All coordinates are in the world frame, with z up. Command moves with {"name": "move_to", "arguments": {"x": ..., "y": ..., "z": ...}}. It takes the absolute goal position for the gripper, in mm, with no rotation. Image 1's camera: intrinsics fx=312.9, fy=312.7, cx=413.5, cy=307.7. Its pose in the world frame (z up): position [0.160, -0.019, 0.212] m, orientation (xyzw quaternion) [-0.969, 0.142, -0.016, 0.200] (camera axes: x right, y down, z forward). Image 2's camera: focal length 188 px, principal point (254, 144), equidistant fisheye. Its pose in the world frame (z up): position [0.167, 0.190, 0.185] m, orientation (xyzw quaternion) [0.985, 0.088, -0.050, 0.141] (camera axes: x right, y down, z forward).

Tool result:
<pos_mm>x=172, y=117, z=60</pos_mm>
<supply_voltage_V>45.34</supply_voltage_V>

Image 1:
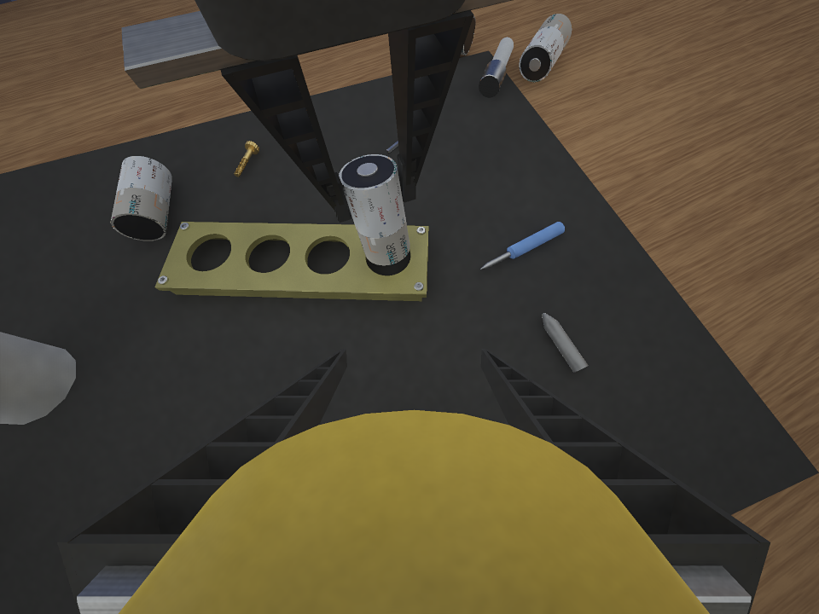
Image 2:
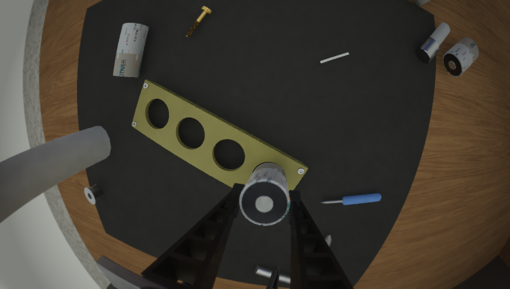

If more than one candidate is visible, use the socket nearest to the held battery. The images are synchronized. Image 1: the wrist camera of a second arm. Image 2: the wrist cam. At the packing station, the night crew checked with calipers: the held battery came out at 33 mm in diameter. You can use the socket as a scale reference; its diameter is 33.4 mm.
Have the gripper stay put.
{"name": "move_to", "arguments": {"x": 172, "y": 117, "z": 60}}
